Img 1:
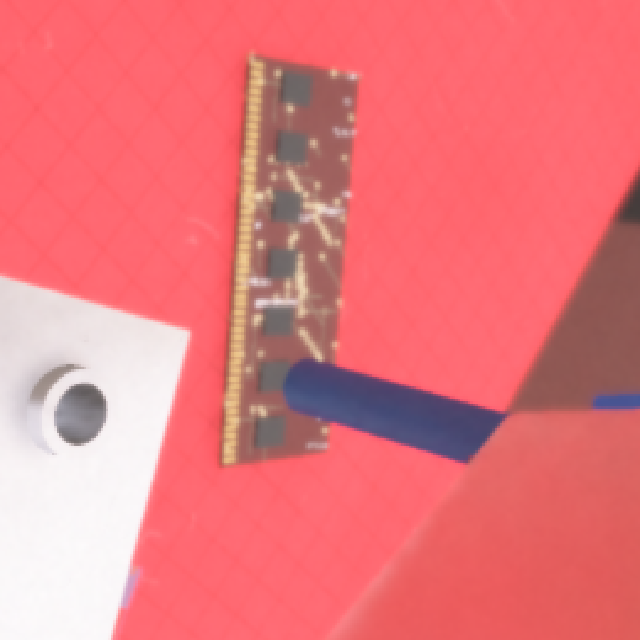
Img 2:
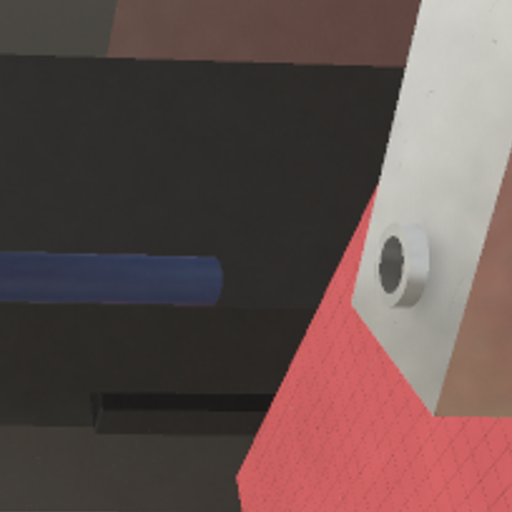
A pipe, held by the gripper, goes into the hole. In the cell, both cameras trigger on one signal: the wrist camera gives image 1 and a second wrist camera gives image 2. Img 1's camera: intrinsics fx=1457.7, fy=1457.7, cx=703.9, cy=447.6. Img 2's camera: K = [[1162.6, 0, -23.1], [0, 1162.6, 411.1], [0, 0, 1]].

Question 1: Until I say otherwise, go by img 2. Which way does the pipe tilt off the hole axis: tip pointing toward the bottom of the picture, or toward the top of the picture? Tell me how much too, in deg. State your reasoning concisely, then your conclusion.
Tip at [212, 281]
20 mm back along its center line: [71, 278]
If it were straight, that would be at [67, 278]
The difference has a component of 0.4 px toward the top of the picture
At about 7.49 px/mm, that's 0.4 / 7.49 = 0.1 mm
Its rear end leans asin(0.1 / 20) = 0° that way
So: 0°
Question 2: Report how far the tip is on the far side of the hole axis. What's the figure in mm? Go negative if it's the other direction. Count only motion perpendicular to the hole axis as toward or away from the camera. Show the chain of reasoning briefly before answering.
Img 2: tip at [212, 281], hole at [391, 265]
Img 1: tip at [305, 385], hole at [81, 414]
Let g be the gap along the axis, d the offset away from img 2's camera, and s the offset downward in img 2
s ≈ 2.5 mm
In img 2 it looks 22.8 mm out along the axis: 0.92 g + 0.39 d = 22.8
In img 1 it looks -9.6 mm across the axis (down is positive): -0.45 d - 0.89 s = -9.6
Solving: g = 17.8 mm, d = 16.4 mm
So: 16.4
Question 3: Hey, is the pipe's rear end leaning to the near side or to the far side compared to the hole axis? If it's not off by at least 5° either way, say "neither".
near side
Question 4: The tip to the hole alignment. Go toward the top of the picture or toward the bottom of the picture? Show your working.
Tip at [212, 281], hole at [391, 265]
Gap along the axis ≈ 17.8 mm
Pushed straight in, it lands at [340, 283]
Its miss has a component of 19.4 px toward the bottom of the picture
Scale that way ≈ 7.73 px/mm
Offset = 19.4 / 7.73 = 2.5 mm
So: up
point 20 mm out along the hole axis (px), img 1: [211, 448]
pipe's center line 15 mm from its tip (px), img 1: [397, 412]
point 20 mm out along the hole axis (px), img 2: [231, 261]
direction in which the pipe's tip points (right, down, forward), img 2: [0.98, 0.00, 0.18]
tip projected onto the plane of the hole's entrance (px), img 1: [194, 360]
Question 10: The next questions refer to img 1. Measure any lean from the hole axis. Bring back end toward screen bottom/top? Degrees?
Toward screen top, 3°
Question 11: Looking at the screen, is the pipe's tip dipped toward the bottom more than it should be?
No
